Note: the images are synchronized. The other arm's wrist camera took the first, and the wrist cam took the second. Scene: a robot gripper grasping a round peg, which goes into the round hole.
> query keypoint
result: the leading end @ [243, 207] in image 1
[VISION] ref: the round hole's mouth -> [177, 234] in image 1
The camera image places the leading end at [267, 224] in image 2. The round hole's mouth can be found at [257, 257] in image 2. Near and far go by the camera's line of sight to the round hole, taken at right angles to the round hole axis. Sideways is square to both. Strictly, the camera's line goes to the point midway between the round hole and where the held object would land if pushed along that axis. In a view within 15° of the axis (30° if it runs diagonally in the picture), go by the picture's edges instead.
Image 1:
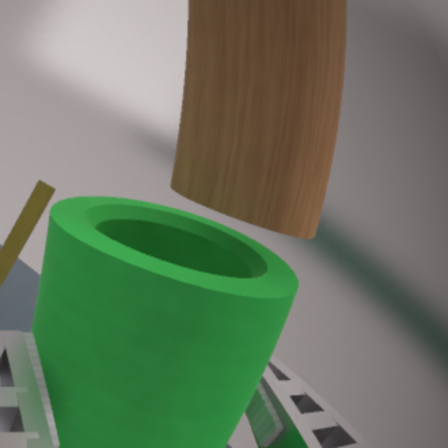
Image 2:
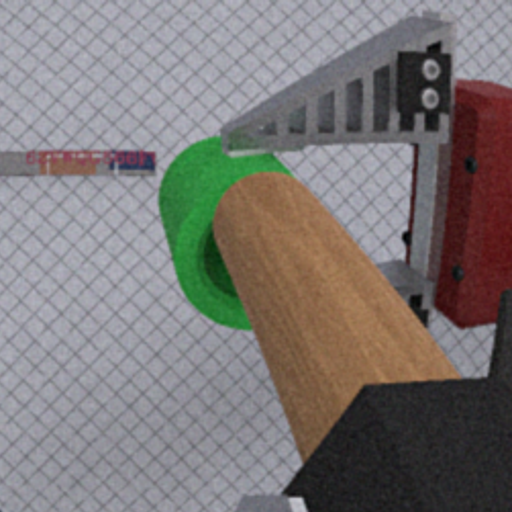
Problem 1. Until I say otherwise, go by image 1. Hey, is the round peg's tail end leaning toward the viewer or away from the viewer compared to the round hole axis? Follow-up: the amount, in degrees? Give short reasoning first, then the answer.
Leading end at [243, 207]
30 mm back along its center line: [267, 16]
If it were straight, that would be at [267, 16]
The difference has a component of 0.0 px away from the viewer
At about 1.52 px/mm, that's 0.0 / 1.52 = 0.0 mm
Its tail end leans asin(0.0 / 30) = 0° that way
Answer: 0°

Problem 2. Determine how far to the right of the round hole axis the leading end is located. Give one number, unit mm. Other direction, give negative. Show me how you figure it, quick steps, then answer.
Leading end at [243, 207], round hole at [177, 234]
Gap along the axis ≈ 6.2 mm
Pushed straight in, it lands at [234, 244]
Its miss has a component of 57.3 px to the right
Scale that way ≈ 6.17 px/mm
Offset = 57.3 / 6.17 = 9.3 mm
Answer: +9.3
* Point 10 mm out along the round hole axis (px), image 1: [190, 169]
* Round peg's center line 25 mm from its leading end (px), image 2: [296, 269]
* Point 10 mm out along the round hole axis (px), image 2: [266, 275]
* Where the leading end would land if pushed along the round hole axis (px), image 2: [261, 215]
